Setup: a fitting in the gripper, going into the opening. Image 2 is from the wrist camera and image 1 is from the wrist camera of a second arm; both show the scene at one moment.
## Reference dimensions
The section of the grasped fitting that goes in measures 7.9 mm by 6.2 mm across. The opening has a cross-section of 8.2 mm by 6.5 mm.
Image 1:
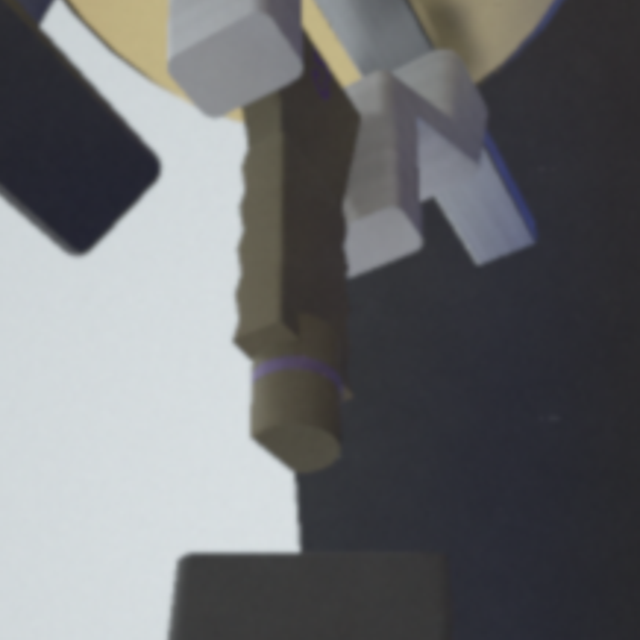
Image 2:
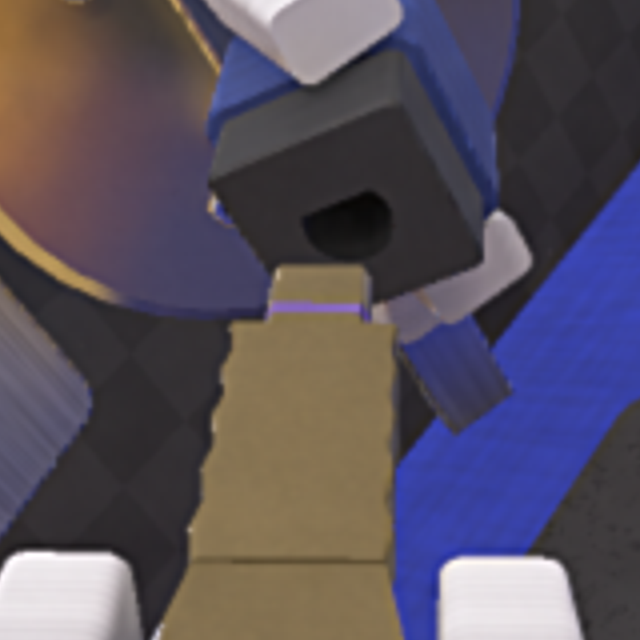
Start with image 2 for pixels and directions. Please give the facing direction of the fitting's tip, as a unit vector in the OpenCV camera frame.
[0.01, -0.60, 0.80]
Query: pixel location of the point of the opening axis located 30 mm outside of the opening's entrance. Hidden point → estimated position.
(322, 468)
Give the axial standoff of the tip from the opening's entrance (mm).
13.2 mm
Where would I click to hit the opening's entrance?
(348, 223)
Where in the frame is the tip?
(322, 289)
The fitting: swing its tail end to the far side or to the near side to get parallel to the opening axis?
far side
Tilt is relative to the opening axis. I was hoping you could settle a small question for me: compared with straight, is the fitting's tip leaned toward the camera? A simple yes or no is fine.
No
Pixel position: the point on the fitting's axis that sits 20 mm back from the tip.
(304, 457)
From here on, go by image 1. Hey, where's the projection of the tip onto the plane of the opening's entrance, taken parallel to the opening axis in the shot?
(284, 600)
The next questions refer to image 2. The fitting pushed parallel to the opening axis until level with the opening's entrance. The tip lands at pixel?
(333, 196)
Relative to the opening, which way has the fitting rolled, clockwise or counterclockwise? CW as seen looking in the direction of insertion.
clockwise
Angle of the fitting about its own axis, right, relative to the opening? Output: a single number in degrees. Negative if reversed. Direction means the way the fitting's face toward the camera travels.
+27
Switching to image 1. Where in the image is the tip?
(294, 449)
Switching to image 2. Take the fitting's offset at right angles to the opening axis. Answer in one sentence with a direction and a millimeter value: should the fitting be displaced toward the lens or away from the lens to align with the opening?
It should be displaced 2.7 mm away from the lens.
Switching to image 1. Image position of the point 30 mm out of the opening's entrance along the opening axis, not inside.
(338, 286)
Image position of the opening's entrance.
(324, 599)
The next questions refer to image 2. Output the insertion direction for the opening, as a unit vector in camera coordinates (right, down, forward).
[0.03, -0.65, 0.76]
